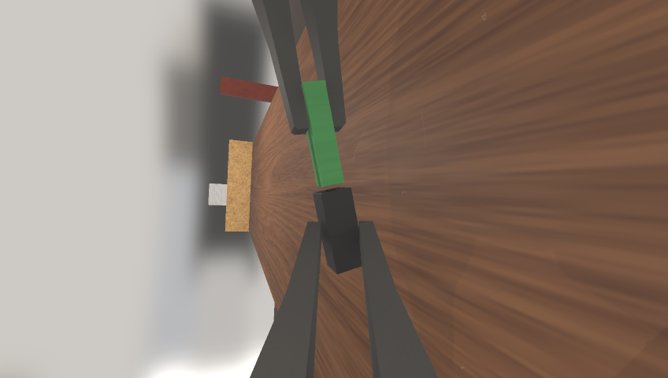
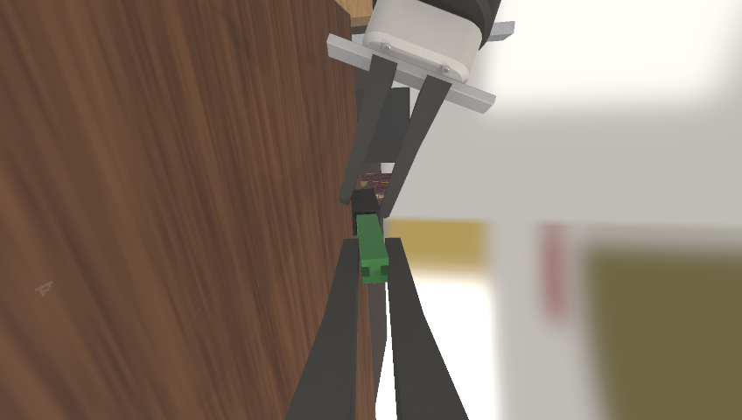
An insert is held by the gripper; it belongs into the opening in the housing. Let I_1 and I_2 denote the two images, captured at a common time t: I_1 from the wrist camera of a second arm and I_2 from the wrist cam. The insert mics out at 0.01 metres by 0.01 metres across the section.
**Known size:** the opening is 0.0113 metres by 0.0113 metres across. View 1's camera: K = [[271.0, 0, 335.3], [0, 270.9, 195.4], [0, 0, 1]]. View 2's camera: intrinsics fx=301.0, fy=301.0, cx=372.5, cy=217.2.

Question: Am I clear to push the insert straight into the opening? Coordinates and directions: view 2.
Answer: Yes. It's lined up and straight, so guide it straight in.
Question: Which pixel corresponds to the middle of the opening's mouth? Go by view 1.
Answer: (331, 190)
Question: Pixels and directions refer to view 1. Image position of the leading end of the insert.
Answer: (330, 184)
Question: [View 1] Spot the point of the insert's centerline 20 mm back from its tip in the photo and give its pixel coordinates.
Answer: (321, 140)
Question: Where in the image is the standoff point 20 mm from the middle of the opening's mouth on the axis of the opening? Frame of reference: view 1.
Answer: (322, 146)
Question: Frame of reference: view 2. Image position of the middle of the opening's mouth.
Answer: (366, 222)
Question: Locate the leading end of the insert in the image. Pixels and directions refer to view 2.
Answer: (366, 223)
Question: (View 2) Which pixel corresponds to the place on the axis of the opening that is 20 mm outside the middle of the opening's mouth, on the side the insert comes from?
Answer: (369, 239)
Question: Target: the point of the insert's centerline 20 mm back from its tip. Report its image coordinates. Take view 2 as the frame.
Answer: (369, 241)
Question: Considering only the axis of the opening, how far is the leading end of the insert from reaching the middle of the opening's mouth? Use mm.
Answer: 2.5 mm
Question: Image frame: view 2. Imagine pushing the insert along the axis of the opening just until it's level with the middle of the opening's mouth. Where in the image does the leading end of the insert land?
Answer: (366, 221)
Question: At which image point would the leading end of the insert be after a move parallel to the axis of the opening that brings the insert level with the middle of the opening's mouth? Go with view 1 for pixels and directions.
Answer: (331, 190)
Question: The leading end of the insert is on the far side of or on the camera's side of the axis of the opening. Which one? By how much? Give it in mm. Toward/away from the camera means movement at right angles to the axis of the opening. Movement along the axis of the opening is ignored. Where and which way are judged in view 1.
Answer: 0.4 mm to the camera's side
